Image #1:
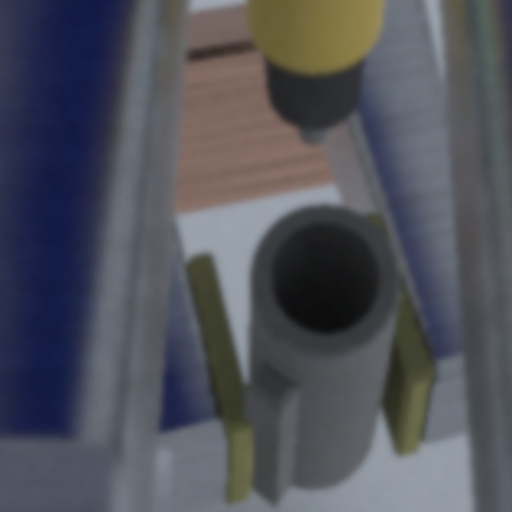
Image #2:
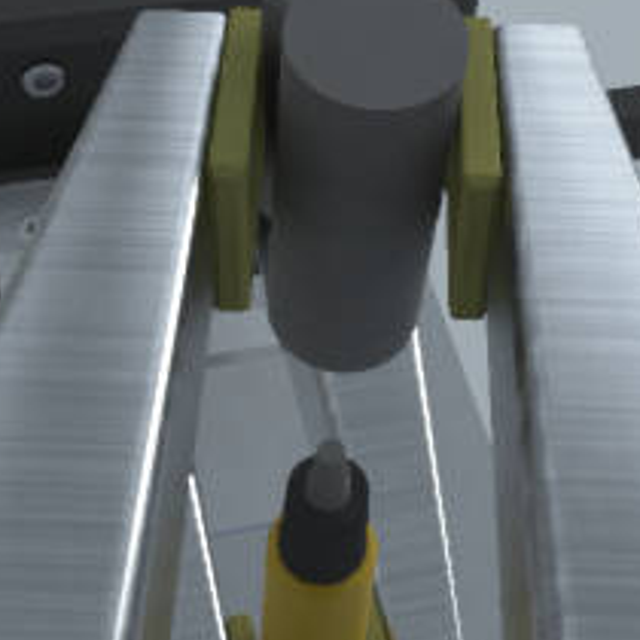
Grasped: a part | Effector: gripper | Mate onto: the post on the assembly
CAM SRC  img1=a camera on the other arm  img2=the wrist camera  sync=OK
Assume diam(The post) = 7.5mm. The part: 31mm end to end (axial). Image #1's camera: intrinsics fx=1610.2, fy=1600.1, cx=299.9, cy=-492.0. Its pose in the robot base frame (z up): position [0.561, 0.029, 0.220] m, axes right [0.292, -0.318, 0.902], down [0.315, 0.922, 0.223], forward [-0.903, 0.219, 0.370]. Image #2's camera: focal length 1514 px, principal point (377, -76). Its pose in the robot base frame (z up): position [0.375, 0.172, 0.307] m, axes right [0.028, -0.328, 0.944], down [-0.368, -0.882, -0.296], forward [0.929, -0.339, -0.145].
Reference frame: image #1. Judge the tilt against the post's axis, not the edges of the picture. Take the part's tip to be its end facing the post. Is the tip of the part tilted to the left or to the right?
The tip is tilted to the right.

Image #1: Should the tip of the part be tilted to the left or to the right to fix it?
The tip should be tilted to the left.
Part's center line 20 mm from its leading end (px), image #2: (362, 144)
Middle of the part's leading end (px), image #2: (342, 305)
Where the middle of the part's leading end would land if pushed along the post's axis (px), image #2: (332, 409)

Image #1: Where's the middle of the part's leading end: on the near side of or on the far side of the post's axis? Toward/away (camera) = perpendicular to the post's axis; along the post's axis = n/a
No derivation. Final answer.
Near side

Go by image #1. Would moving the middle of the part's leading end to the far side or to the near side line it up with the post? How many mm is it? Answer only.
4 mm to the far side
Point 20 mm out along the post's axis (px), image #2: (349, 284)

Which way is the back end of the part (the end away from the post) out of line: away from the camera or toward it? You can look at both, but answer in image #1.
Away from the camera
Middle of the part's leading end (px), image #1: (325, 276)
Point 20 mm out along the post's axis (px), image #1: (312, 279)
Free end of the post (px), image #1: (313, 132)
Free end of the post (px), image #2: (331, 451)

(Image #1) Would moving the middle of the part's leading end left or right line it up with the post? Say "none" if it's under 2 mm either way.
none
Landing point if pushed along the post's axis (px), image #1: (326, 179)

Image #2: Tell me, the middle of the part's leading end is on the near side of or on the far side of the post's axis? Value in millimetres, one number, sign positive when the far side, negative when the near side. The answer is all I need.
4

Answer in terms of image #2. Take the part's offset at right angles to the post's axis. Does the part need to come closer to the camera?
Yes.
